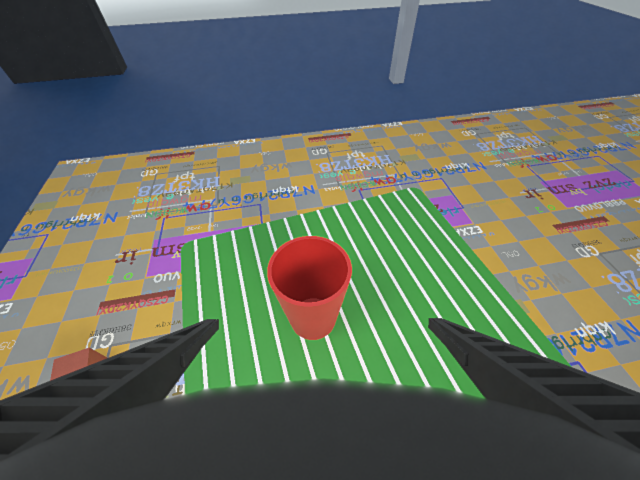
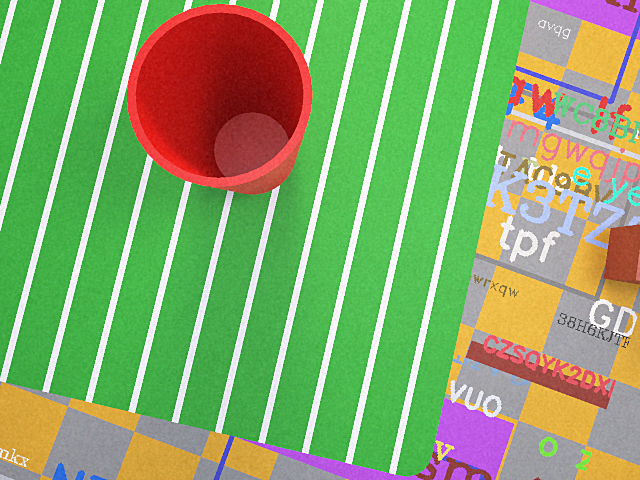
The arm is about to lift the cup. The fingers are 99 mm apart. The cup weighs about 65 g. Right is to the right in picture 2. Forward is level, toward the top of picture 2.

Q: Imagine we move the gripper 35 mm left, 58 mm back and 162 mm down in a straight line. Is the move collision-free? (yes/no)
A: yes
